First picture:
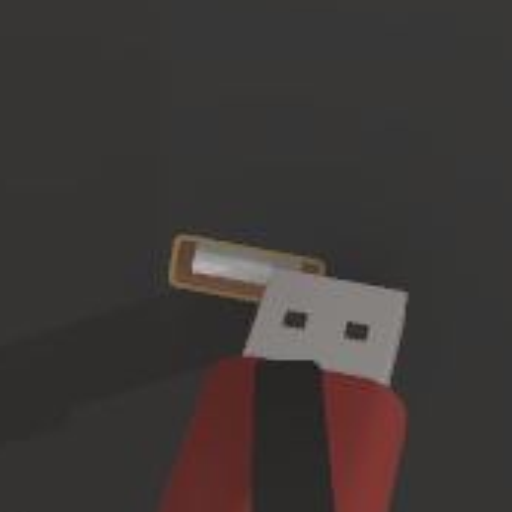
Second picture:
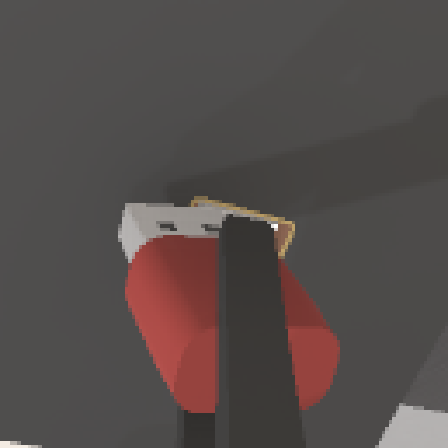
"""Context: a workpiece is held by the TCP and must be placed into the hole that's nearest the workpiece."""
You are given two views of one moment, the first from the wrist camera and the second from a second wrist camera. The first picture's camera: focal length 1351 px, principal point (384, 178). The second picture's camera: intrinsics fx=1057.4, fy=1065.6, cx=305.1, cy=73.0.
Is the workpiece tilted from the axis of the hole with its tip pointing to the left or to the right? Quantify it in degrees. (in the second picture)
Left, 11 deg
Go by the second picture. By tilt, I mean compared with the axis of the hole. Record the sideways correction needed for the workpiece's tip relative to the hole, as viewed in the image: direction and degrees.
Right, 11°
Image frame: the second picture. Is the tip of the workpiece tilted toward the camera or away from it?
away
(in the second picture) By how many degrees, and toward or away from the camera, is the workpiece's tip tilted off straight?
4 degrees, away from the camera.
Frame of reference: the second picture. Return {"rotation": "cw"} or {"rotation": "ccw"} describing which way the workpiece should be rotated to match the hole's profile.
{"rotation": "cw"}
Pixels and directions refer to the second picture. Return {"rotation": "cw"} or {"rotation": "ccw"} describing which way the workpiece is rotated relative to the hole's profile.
{"rotation": "ccw"}
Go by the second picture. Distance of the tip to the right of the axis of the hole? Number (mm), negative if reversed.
-7.4
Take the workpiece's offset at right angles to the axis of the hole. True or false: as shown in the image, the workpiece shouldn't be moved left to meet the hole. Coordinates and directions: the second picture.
True
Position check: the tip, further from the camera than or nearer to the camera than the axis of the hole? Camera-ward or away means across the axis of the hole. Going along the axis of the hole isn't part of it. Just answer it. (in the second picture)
Nearer
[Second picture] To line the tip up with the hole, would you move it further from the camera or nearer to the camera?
Further
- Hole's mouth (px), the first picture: (246, 273)
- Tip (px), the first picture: (339, 295)
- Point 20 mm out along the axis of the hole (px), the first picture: (218, 436)
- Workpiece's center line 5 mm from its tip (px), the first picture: (326, 337)
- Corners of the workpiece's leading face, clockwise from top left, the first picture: (273, 265), (407, 290), (403, 325), (272, 300)
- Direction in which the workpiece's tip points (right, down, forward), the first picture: [0.19, -0.65, 0.73]
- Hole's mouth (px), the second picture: (237, 229)
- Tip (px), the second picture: (171, 222)
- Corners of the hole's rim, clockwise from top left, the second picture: (196, 199), (293, 225), (276, 258), (181, 234)
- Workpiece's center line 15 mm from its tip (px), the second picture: (210, 288)
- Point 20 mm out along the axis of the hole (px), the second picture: (266, 340)
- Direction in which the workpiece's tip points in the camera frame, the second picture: [-0.38, -0.33, 0.87]
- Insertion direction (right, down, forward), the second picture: [-0.20, -0.43, 0.88]
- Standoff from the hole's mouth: 1.3 mm
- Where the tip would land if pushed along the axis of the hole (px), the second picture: (170, 216)
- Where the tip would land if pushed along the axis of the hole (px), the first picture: (339, 285)
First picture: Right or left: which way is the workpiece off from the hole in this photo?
It's off to the right.
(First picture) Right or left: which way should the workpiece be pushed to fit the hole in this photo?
It should be pushed to the left.
